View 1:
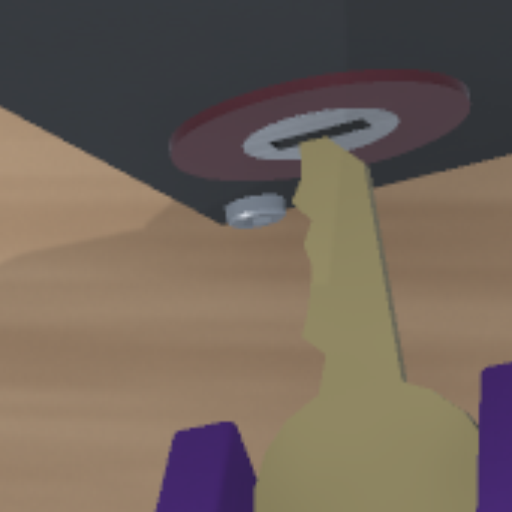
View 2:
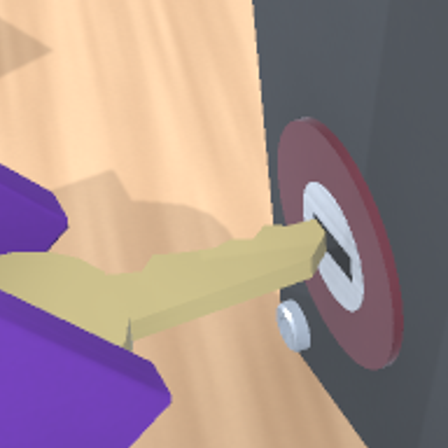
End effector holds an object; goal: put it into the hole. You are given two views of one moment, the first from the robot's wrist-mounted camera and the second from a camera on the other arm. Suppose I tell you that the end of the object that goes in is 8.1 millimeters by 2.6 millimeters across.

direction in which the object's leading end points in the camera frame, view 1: [-0.17, -0.98, 0.04]
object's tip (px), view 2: x=320, y=235
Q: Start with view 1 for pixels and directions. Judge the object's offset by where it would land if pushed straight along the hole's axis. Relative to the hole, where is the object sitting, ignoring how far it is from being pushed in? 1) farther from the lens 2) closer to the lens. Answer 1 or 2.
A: 2
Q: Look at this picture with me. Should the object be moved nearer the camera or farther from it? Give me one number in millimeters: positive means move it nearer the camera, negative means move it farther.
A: -2 mm
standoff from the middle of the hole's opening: 1 mm
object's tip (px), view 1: x=316, y=143
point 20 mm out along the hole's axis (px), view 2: x=153, y=308
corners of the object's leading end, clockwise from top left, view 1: x=299, y=143, x=326, y=136, x=333, y=143, x=306, y=149
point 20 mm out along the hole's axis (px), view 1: x=357, y=353
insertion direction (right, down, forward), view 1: [-0.16, -0.99, 0.03]
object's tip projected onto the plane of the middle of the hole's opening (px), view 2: x=331, y=231
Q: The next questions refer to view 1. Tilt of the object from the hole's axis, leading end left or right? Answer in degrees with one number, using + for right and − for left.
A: 0
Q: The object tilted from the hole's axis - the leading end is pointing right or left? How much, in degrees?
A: 0°
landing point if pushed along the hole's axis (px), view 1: x=314, y=129
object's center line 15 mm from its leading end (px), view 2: x=186, y=282
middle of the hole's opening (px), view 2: x=332, y=246
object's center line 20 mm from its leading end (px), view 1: x=355, y=364
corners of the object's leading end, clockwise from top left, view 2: x=314, y=218, x=325, y=232, x=326, y=251, x=315, y=237
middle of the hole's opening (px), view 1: x=320, y=134
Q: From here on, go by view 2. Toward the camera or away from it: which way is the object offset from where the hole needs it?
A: Toward
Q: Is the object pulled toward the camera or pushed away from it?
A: pulled
